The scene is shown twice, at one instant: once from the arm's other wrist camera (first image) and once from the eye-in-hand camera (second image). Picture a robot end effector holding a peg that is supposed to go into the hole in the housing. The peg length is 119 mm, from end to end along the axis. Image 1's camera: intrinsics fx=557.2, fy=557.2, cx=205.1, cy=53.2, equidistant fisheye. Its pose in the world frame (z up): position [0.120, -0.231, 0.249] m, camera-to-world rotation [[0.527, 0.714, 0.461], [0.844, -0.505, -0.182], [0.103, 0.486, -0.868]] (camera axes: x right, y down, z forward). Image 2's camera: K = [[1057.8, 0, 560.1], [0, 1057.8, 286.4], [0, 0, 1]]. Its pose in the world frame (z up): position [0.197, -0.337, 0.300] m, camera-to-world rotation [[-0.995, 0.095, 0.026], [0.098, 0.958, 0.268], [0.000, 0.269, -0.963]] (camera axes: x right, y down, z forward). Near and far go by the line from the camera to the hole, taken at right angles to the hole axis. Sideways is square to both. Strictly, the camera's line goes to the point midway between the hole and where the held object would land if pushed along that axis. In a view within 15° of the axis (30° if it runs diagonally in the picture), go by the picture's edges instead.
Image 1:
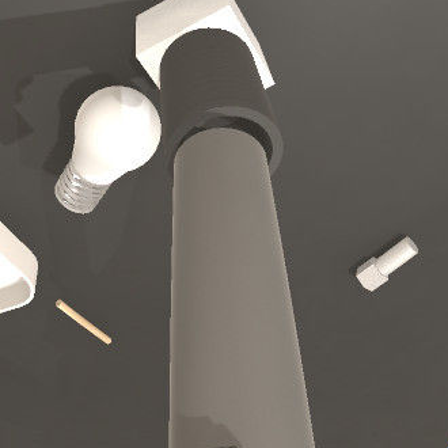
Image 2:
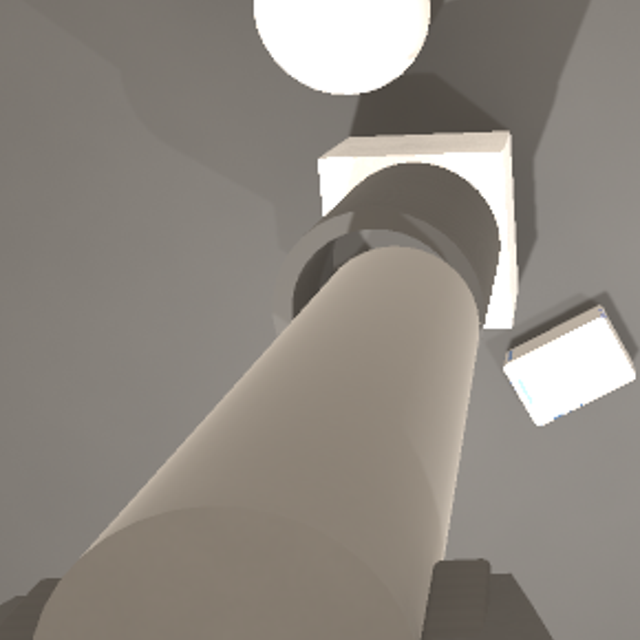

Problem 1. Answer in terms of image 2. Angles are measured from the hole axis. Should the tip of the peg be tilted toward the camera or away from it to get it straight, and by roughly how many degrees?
Toward the camera, 4°

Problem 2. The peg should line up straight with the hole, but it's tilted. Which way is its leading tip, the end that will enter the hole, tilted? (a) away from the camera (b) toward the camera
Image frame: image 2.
a

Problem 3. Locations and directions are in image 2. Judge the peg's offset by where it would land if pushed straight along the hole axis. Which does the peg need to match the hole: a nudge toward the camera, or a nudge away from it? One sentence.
It needs a nudge away from the camera.
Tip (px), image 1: (220, 164)
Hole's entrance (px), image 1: (224, 155)
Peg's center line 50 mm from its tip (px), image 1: (229, 284)
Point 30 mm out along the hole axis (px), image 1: (237, 215)
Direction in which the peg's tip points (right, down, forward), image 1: [-0.03, -0.49, 0.87]
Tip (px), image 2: (397, 326)
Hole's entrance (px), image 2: (378, 313)
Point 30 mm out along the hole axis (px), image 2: (349, 365)
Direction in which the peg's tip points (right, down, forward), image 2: [-0.04, -0.21, 0.98]
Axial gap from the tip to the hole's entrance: 10.1 mm
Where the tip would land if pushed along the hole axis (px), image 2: (405, 311)
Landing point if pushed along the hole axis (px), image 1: (216, 146)
